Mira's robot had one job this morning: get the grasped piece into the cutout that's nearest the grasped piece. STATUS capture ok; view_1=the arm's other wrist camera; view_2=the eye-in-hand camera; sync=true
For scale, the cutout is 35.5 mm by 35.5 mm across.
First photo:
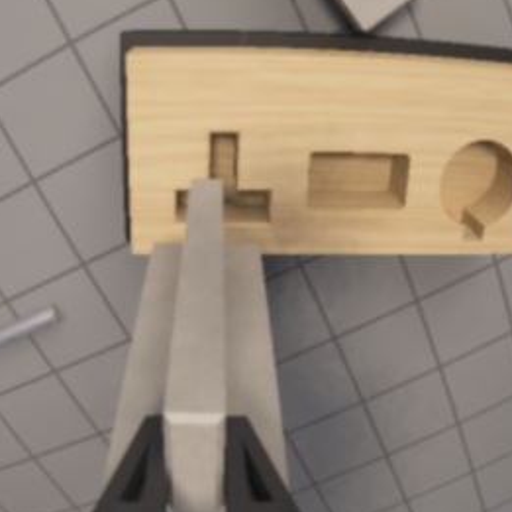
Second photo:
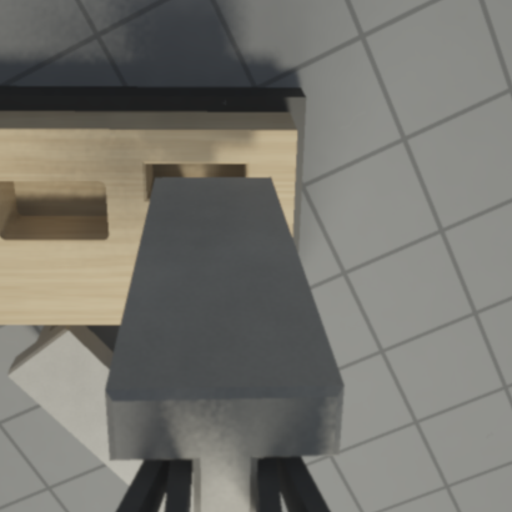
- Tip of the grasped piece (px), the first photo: [206, 228]
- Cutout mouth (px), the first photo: [223, 179]
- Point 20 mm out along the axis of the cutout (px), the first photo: [225, 196]
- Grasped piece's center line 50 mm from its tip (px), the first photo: [202, 307]
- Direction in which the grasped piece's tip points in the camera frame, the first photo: [0.02, -0.42, 0.91]
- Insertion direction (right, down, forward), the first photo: [-0.01, -0.38, 0.93]
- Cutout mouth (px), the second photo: [196, 211]
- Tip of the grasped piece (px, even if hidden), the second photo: [213, 230]
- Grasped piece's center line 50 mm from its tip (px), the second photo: [216, 303]
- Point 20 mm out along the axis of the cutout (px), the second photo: [194, 233]
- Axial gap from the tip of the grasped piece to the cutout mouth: 0.0325 m
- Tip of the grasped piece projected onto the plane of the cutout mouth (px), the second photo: [215, 194]
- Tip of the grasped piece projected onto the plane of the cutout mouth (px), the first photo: [205, 196]

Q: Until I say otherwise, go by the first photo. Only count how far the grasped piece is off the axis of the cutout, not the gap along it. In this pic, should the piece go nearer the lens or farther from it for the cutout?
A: Nearer

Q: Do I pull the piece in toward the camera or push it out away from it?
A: Pull it in toward the camera, 5.9 mm.

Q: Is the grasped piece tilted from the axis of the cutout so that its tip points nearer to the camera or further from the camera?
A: Nearer

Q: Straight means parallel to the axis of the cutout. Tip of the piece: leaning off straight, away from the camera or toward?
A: Toward

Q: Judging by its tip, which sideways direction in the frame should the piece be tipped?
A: Left

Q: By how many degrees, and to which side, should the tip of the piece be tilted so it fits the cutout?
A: 2.0° to the left

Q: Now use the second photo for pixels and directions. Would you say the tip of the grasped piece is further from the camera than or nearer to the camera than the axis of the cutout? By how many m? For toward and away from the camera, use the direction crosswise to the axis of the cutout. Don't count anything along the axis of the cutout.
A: Nearer, 0.0071 m

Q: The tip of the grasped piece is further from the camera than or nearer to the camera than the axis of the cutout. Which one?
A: Nearer
